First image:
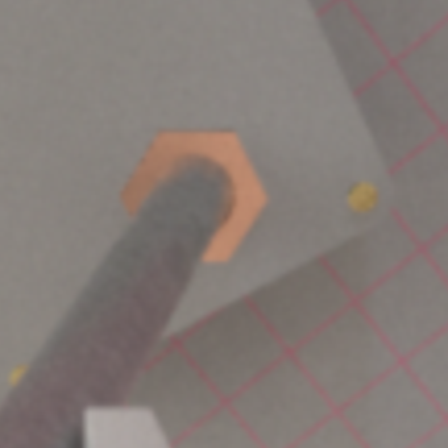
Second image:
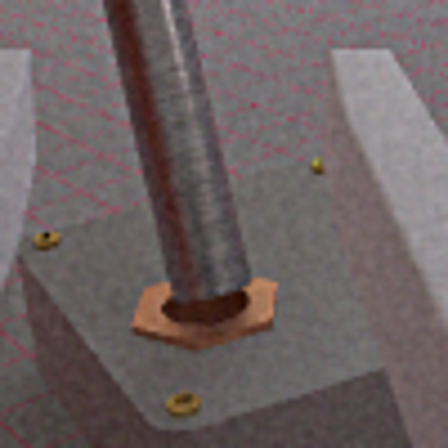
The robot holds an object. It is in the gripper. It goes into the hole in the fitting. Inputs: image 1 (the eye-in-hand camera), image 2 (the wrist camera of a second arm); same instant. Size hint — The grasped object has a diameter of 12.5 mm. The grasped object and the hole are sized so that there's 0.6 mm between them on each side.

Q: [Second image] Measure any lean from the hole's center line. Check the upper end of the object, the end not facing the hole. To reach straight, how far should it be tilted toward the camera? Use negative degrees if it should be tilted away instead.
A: 18°

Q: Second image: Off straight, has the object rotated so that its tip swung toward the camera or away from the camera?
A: Toward the camera

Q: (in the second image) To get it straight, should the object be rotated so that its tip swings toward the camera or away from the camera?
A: Away from the camera

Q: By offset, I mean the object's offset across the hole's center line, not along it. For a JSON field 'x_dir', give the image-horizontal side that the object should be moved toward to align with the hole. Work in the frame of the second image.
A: left

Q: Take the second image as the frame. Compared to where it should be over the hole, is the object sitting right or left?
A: right

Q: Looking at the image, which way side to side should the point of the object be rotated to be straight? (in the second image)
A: Left
